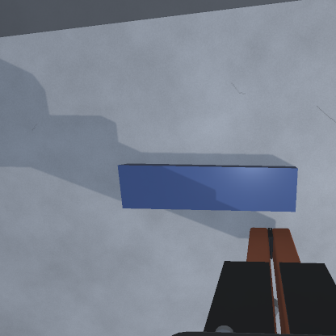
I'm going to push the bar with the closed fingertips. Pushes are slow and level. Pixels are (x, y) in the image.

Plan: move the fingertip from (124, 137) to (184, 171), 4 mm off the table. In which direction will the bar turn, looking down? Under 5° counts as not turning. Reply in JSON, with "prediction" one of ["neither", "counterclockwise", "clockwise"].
{"prediction": "counterclockwise"}
